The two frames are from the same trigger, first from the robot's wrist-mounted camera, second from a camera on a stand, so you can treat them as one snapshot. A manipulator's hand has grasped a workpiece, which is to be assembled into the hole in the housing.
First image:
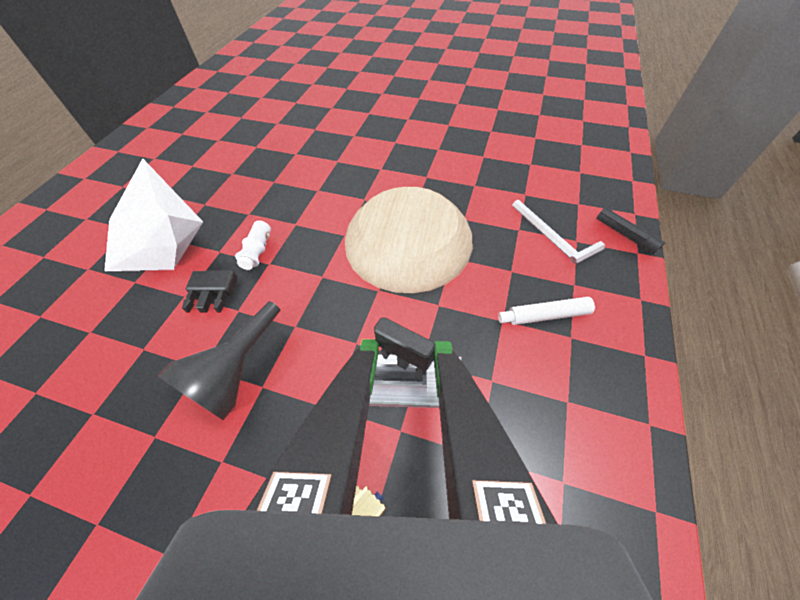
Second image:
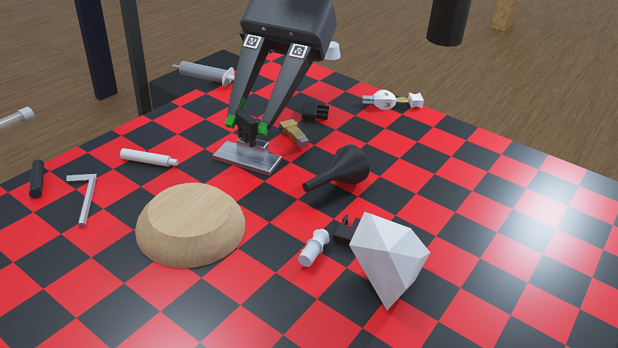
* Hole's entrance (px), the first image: (397, 374)
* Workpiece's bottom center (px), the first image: (404, 363)
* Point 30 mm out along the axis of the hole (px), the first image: (395, 351)
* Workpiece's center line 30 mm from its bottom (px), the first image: (404, 339)
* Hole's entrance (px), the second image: (252, 141)
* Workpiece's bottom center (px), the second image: (246, 141)
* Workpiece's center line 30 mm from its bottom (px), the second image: (246, 118)
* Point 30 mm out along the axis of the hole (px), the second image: (252, 118)
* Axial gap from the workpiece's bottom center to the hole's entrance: 2.0 mm
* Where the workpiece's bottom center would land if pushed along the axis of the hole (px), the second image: (246, 142)
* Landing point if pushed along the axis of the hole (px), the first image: (404, 364)
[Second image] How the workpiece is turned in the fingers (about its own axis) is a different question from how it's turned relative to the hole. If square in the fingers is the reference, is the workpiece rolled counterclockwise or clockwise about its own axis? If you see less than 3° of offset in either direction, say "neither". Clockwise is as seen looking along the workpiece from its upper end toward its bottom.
Clockwise
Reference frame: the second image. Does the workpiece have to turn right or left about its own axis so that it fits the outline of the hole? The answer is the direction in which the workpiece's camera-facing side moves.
Right
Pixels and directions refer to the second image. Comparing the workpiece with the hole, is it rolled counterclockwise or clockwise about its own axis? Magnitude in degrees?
Clockwise, 29°
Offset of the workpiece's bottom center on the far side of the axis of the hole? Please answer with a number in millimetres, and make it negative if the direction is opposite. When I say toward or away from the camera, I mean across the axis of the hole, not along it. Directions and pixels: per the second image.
-3.4
